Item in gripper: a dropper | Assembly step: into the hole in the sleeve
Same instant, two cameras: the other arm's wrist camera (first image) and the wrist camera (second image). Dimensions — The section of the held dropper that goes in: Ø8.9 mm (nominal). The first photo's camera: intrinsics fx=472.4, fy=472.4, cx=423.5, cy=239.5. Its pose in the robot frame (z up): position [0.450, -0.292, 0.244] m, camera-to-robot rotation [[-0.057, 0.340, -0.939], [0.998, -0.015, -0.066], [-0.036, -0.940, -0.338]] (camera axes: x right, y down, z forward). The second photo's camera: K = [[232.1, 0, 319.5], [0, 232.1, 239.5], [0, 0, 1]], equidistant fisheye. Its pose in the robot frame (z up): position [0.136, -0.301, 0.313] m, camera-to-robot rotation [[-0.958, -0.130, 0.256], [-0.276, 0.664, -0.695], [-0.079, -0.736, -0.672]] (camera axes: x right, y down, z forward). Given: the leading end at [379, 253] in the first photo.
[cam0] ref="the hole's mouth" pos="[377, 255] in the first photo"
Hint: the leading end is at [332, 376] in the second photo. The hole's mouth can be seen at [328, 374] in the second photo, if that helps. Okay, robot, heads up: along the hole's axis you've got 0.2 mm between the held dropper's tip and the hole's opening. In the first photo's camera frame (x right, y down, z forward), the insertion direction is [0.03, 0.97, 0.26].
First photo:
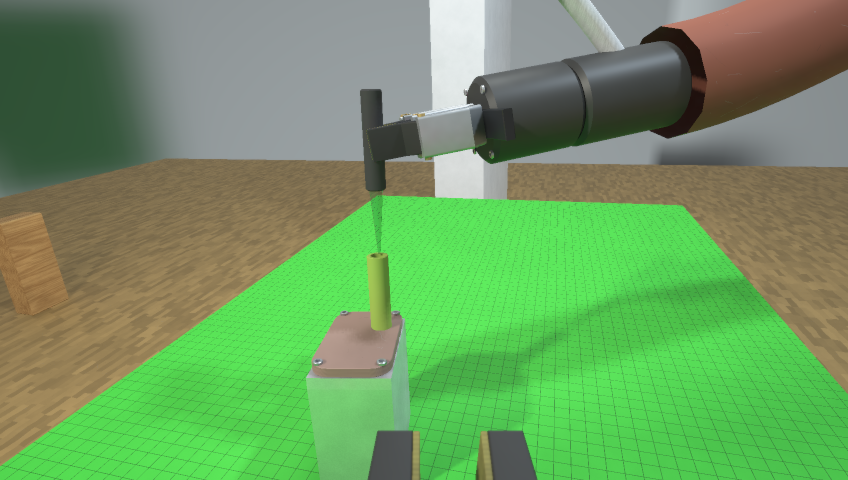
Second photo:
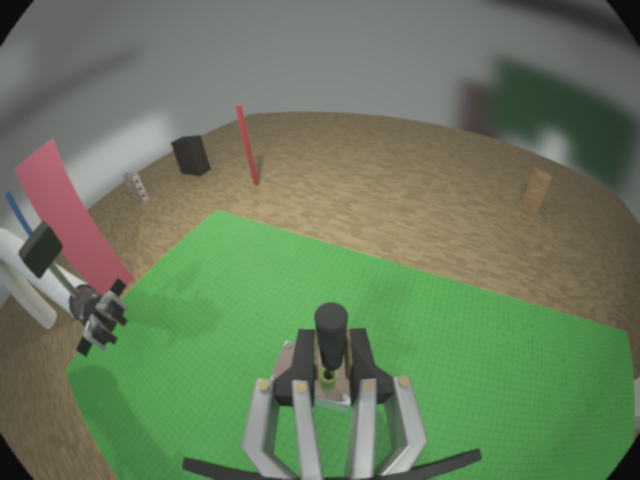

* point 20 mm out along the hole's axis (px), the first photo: [375, 226]
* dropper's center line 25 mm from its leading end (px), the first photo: [377, 218]
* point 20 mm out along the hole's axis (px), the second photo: [329, 368]
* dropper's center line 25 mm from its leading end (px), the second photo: [332, 368]
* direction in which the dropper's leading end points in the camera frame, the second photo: [0.05, 0.72, 0.69]
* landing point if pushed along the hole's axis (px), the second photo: [332, 376]
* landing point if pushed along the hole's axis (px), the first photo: [379, 254]

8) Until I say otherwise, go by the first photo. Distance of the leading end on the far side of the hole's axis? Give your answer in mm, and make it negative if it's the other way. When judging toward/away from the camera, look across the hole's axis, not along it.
3

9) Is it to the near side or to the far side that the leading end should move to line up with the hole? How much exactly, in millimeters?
near side, 3 mm

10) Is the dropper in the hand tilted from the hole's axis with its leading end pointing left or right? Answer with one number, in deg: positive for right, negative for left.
-0.3

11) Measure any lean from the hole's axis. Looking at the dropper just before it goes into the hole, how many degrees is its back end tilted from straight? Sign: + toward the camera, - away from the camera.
+2.8°
